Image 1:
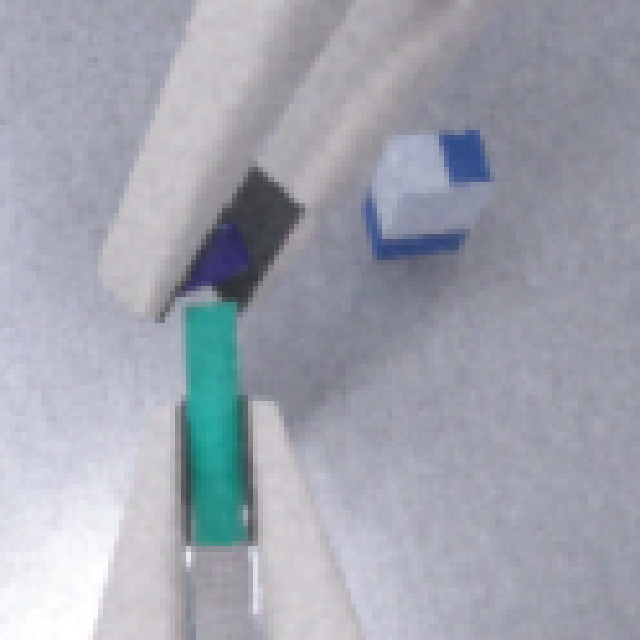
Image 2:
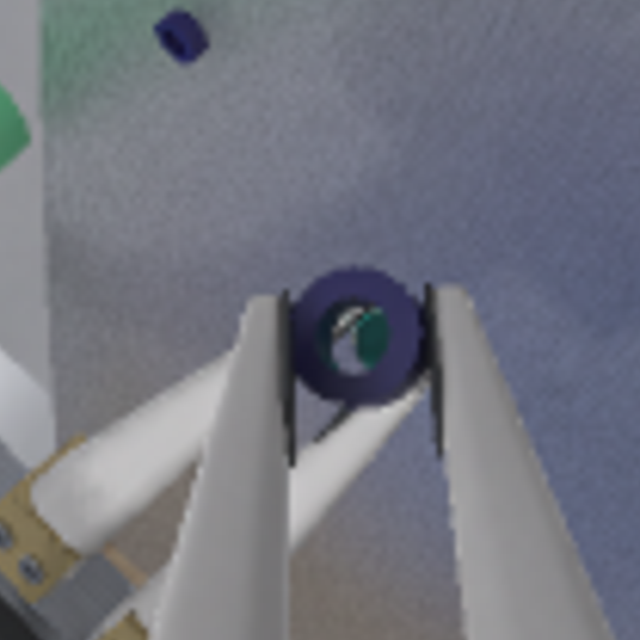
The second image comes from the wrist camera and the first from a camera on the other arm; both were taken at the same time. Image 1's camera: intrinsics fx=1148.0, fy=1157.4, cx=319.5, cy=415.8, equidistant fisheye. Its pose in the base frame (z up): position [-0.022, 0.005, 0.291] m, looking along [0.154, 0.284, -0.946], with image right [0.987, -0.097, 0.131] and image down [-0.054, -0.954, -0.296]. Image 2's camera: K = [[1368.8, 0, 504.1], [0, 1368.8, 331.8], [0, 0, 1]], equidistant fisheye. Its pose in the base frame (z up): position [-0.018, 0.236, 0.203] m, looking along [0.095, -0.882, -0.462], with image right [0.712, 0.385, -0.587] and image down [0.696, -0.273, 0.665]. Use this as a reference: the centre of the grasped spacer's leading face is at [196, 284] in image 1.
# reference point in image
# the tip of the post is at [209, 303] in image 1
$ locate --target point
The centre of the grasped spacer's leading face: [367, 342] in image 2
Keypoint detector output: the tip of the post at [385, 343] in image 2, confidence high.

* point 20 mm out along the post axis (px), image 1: [204, 171]
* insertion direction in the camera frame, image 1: [0.03, 0.99, 0.13]
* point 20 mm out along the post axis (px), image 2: [389, 349]
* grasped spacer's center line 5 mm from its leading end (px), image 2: [356, 337]
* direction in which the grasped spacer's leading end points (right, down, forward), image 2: [0.19, 0.15, 0.97]
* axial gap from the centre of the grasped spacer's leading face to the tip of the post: 3.0 mm
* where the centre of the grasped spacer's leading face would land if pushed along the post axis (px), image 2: [367, 342]
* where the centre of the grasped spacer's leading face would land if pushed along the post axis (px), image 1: [197, 304]

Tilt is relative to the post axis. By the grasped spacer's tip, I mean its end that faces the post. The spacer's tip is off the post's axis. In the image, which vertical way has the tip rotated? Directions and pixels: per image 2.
Down

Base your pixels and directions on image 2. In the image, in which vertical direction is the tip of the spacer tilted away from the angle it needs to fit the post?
Down

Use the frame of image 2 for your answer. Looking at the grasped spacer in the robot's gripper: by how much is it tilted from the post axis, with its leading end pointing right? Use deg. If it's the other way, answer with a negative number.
17

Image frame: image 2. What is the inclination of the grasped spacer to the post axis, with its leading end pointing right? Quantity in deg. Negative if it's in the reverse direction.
17

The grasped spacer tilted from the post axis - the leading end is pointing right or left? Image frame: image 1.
right

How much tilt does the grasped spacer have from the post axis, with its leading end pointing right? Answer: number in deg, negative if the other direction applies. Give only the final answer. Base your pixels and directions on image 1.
19
